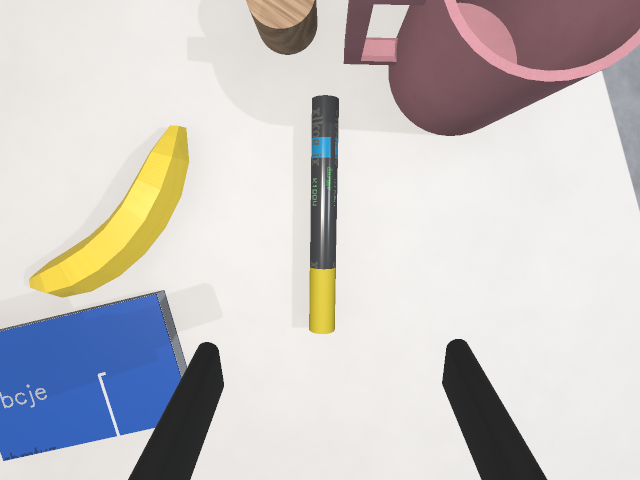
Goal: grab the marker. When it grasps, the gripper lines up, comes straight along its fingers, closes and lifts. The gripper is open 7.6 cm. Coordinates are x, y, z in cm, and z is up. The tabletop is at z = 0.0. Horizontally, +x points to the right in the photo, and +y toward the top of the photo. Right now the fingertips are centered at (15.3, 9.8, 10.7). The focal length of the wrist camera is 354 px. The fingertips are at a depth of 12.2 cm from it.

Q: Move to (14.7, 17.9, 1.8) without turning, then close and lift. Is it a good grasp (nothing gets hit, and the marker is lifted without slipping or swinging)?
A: No.
